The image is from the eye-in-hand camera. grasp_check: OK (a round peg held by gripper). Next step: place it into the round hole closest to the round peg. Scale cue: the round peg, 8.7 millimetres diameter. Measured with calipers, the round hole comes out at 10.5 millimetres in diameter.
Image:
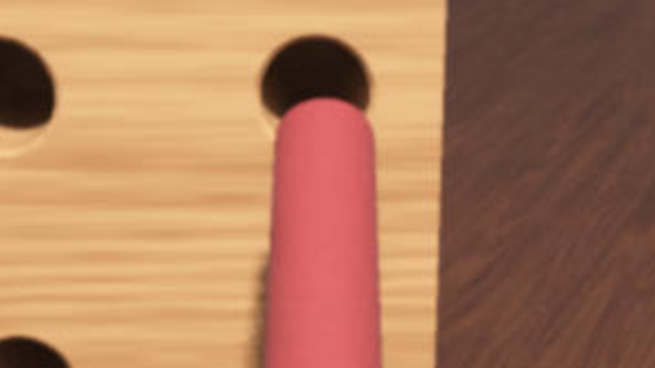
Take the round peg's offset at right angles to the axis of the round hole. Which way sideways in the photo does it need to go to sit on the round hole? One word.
left
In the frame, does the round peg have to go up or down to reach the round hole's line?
It has to go up in the frame.
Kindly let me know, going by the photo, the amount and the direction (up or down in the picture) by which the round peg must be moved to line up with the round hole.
Up, 1.4 mm
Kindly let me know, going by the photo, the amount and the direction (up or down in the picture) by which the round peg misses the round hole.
Down, 1.4 mm
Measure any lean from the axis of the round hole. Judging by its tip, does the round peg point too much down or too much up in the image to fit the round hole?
up
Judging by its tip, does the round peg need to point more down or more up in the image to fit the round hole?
down
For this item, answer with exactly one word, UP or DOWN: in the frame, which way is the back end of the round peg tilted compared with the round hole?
DOWN
